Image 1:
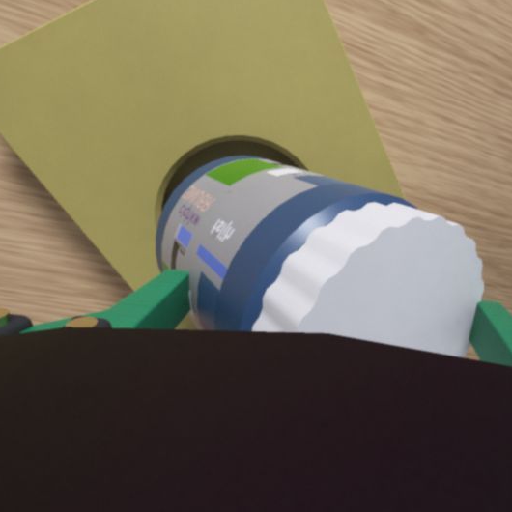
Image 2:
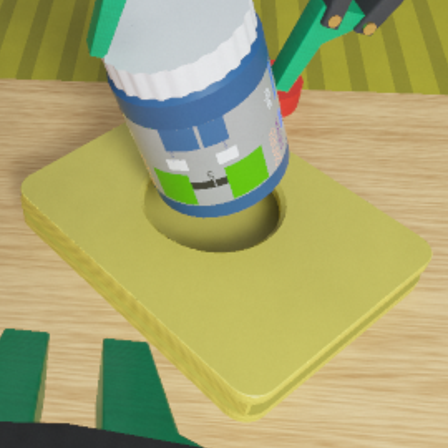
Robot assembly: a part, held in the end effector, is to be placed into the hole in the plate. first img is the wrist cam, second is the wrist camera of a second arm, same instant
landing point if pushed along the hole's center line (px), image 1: (238, 225)
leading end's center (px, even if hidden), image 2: (220, 167)
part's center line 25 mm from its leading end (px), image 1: (273, 260)
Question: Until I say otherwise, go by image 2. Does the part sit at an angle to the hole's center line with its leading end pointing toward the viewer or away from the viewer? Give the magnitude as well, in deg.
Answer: away, 8°
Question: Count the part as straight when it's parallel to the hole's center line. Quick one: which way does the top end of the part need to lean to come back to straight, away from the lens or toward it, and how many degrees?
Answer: Away from the lens, 8°
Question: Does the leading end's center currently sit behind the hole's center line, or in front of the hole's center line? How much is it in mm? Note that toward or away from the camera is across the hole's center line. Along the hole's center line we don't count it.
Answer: behind, 2.4 mm
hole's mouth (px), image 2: (212, 197)
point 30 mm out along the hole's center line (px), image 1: (248, 244)
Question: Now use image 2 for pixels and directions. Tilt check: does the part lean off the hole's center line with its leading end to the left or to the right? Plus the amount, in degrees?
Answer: right, 19°
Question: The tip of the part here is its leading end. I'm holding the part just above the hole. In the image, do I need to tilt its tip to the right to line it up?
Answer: No
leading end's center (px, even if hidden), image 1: (240, 238)
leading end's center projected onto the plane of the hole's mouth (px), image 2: (215, 194)
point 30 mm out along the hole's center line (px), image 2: (221, 147)
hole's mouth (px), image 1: (243, 220)
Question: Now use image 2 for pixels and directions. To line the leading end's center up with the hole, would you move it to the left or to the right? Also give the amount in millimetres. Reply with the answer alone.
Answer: left, 1.1 mm
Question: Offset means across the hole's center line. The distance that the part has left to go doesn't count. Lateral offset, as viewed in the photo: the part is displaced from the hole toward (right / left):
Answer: Right
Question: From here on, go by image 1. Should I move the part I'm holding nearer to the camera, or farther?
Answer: I should move it nearer.
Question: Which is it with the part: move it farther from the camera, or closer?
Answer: Move it closer to the camera, 1.5 mm.
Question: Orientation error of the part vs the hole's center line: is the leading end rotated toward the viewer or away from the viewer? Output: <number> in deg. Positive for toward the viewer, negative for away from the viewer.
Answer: 4
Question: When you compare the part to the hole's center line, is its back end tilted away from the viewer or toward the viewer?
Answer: away
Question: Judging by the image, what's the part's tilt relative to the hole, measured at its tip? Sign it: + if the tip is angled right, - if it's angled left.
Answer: -21°
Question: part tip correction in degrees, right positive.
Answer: 21
